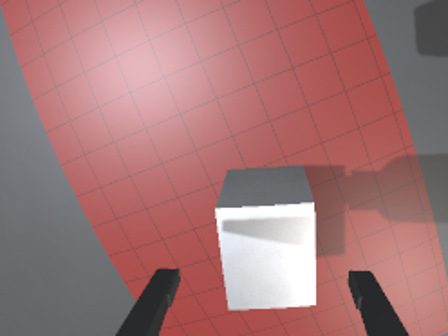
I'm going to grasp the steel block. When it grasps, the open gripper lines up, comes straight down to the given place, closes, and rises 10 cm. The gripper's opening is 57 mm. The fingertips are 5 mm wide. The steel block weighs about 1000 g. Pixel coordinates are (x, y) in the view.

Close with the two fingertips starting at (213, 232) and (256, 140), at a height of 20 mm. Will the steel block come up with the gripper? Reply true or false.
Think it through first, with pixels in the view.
Way in: clear.
The fingers overlap it by 35 mm from their tips.
They meet a corner or a slope.
That's too steep for friction to hold.
Answer: false
